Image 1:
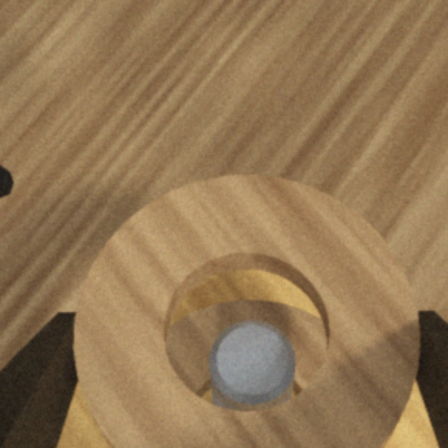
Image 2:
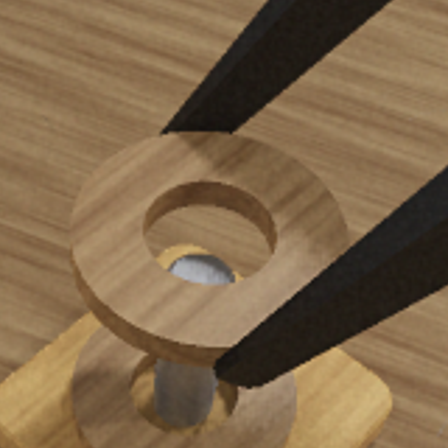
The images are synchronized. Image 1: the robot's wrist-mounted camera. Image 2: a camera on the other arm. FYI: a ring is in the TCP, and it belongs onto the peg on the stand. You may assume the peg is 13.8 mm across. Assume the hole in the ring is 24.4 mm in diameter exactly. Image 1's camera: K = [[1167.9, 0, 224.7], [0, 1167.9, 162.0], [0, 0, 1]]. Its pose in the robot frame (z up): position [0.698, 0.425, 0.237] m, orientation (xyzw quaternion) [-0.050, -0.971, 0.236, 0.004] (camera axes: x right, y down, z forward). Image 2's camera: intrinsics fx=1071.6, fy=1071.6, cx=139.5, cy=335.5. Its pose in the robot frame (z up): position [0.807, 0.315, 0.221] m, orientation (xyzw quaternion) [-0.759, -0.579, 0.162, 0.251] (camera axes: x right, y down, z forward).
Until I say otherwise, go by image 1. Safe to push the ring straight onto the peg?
Yes. It's lined up and straight, so guide it straight on.

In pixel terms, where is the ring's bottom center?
(246, 344)

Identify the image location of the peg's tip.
(252, 359)

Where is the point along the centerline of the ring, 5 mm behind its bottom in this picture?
(246, 333)

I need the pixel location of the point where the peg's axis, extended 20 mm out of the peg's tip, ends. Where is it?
(253, 316)

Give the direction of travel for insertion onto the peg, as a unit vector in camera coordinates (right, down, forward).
[0.02, 0.46, 0.89]

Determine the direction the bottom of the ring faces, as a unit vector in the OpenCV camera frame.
[0.02, 0.46, 0.89]

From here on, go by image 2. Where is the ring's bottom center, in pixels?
(206, 254)

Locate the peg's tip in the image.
(201, 276)

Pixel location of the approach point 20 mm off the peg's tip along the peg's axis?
(211, 207)

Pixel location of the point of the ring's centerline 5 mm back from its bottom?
(209, 237)

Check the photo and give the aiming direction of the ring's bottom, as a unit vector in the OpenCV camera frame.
[-0.05, 0.57, 0.82]

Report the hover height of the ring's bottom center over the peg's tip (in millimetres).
7.8

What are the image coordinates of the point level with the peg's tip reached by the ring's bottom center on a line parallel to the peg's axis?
(202, 280)

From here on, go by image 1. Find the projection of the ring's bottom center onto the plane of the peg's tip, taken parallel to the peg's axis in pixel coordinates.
(246, 360)

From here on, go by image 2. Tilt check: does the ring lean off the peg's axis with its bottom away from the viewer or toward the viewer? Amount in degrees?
0°
